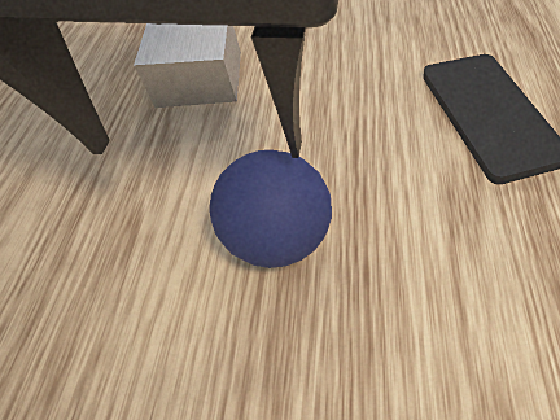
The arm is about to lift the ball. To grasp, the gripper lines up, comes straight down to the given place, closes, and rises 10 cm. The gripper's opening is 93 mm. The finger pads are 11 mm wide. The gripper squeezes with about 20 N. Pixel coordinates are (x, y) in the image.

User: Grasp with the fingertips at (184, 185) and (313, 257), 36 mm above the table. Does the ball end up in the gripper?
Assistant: Yes
